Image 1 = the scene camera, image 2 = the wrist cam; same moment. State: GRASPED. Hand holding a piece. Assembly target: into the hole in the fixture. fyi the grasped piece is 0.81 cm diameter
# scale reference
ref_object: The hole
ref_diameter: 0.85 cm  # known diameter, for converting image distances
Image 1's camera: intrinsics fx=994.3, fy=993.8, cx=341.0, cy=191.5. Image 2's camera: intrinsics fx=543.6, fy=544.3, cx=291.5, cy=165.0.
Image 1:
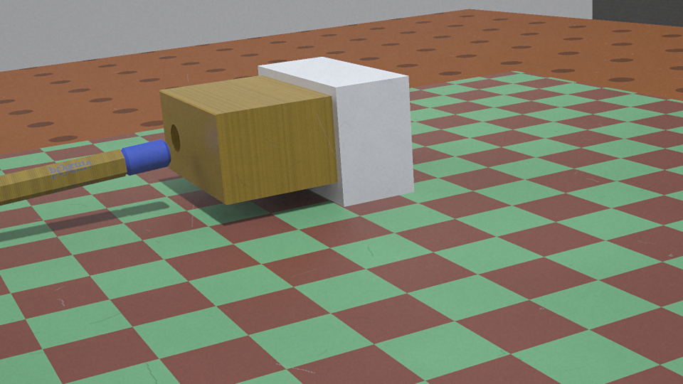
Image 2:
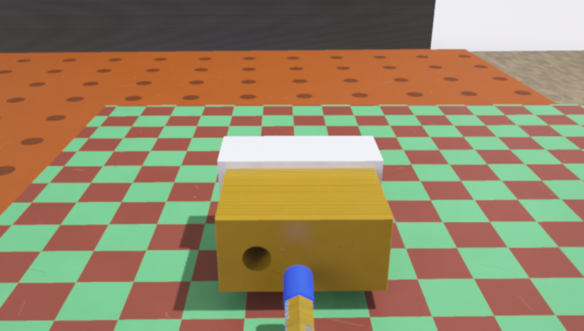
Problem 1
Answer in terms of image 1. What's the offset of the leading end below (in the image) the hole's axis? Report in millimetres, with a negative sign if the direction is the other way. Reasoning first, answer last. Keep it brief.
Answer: Leading end at (167,152), hole at (175,138)
Gap along the axis ≈ 6.3 mm
Pushed straight in, it lands at (188,148)
Its miss has a component of 12.3 px down in the image
Scale that way ≈ 3.41 px/mm
Offset = 12.3 / 3.41 = 3.6 mm
=> 3.6

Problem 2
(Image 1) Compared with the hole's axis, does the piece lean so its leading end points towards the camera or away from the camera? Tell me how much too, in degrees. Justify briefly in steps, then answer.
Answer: Leading end at (167,152)
30 mm back along its center line: (62,176)
If it were straight, that would be at (62,170)
The difference has a component of 0.5 px away from the camera
At about 0.65 px/mm, that's 0.5 / 0.65 = 0.8 mm
Its rear end leans asin(0.8 / 30) = 2° that way, so its leading end points towards the camera
=> towards, 2 degrees

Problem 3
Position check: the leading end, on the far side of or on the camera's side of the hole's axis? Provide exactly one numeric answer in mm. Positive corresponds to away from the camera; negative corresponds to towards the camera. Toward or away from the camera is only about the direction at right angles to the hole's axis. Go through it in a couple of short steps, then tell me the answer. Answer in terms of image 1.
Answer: Image 1: leading end at (167,152), hole at (175,138)
Image 2: leading end at (298,274), hole at (256,258)
Let g be the gap along the axis, d the offset away from image 1's camera, and s the offset downward in image 1
s ≈ 3.6 mm
In image 1 it looks 2.9 mm out along the axis: 0.96 g + 0.28 d = 2.9
In image 2 it looks 11.7 mm across the axis (right is positive): -0.95 d + 0.3 s = 11.7
Solving: g = 6.3 mm, d = -11.2 mm
=> -11.2
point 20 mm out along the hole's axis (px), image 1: (109,149)
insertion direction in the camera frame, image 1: [0.89, -0.18, 0.42]
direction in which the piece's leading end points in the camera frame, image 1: [0.89, -0.24, 0.40]
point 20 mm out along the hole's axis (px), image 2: (253,303)
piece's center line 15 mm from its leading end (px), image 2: (298,312)
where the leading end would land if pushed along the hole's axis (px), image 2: (297,261)

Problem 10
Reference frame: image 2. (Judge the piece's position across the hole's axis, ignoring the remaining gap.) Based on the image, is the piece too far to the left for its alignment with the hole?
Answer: No

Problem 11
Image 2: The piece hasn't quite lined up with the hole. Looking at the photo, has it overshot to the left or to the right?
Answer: It has overshot to the right.

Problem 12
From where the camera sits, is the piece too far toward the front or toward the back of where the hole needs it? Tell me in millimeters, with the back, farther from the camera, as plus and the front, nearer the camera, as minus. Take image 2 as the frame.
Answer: +0.8 mm

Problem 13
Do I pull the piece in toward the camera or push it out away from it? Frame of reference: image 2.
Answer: Pull it in toward the camera, 0.8 mm.
